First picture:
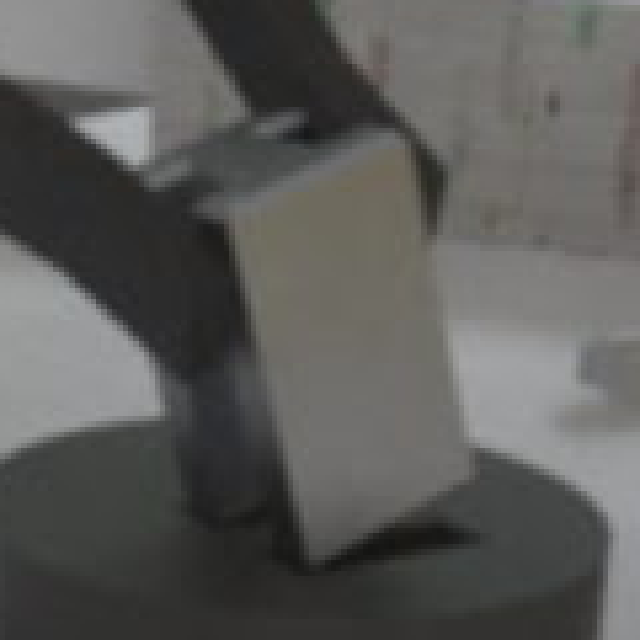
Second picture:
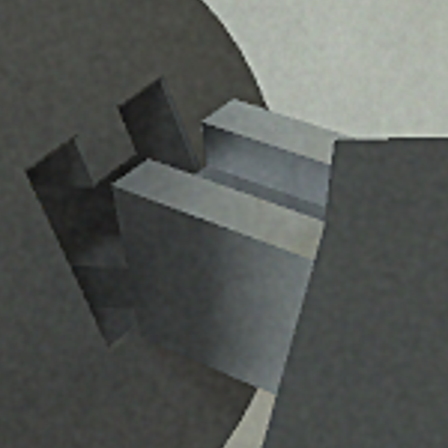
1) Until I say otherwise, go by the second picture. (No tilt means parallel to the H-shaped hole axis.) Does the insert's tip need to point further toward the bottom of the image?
Yes
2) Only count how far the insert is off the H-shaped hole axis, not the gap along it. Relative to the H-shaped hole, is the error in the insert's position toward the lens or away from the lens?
Away from the lens
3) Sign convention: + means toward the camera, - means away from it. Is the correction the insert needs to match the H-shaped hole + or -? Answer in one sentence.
The correction is +.
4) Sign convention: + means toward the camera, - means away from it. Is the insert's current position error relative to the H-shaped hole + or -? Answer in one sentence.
The error is -.
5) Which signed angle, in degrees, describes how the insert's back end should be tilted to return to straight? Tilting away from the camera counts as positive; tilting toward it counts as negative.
-7°
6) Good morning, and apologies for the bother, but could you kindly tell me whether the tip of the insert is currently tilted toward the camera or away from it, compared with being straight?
Toward
